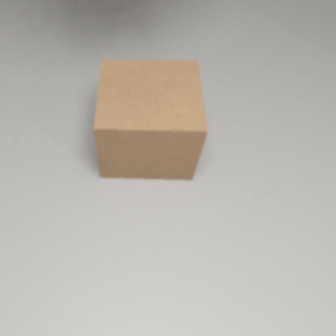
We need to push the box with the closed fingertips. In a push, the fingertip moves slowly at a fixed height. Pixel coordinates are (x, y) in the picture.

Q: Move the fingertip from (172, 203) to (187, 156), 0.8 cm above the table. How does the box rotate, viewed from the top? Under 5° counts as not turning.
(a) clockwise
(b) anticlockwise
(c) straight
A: b
